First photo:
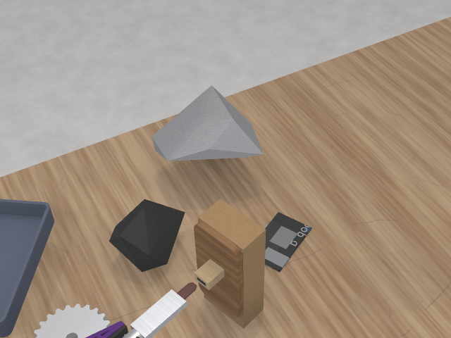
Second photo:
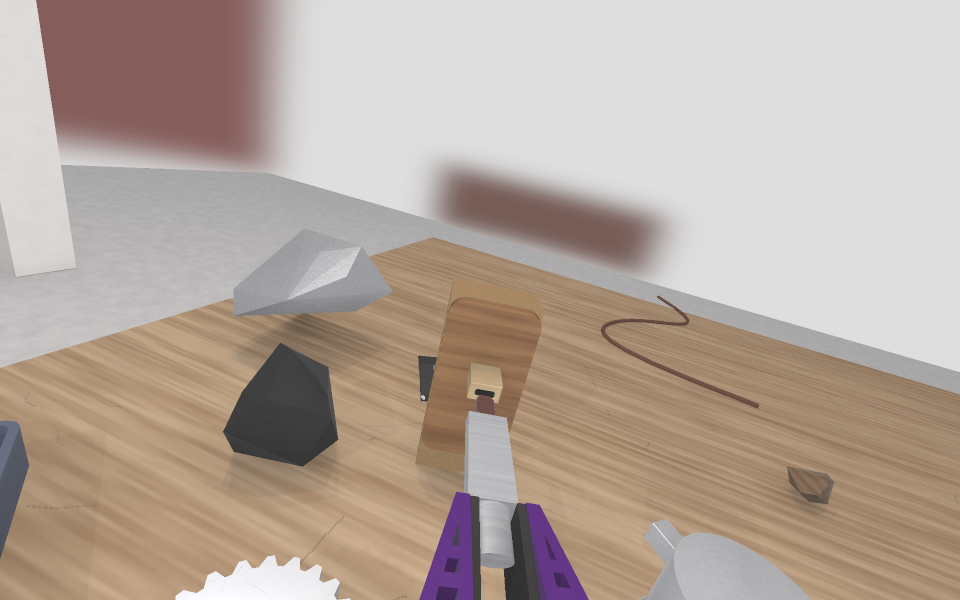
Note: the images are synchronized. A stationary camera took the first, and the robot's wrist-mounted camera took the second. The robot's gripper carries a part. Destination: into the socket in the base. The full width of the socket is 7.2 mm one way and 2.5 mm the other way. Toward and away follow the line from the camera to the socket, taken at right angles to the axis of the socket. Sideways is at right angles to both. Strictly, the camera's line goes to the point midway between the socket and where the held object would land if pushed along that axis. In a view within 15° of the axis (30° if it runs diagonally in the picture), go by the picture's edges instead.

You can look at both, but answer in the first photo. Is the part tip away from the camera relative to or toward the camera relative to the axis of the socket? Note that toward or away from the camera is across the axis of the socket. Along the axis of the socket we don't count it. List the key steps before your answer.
The first photo: tip at [194, 284], socket at [201, 281]
The second photo: tip at [484, 396], socket at [484, 393]
Let g be the gap along the axis, d the offset away from the first photo's camera, and s the offset downward in the first photo
s ≈ -1.4 mm
In the first photo it looks 4.0 mm out along the axis: 0.92 g + 0.38 d = 4.0
In the second photo it looks -0.1 mm across the axis (right is positive): -0.69 d + 0.72 s = -0.1
Solving: g = 4.9 mm, d = -1.3 mm
So: toward
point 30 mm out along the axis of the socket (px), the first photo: [165, 312]
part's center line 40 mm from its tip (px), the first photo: [146, 326]
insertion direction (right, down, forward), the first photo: [0.68, -0.53, 0.51]
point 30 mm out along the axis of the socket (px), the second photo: [487, 451]
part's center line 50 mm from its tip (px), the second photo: [491, 521]
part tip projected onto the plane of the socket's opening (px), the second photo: [484, 388]
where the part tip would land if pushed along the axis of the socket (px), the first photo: [200, 279]

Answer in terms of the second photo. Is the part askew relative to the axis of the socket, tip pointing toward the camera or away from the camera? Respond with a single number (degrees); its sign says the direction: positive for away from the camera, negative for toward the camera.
0
